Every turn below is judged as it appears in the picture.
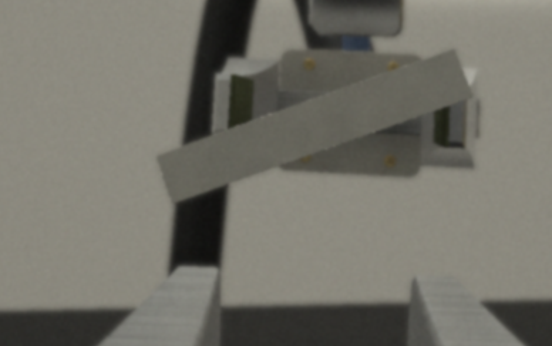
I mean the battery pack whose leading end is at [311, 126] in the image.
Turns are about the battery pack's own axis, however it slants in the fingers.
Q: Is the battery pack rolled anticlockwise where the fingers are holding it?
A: Yes
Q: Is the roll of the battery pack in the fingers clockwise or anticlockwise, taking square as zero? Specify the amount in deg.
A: Anticlockwise, 22 degrees
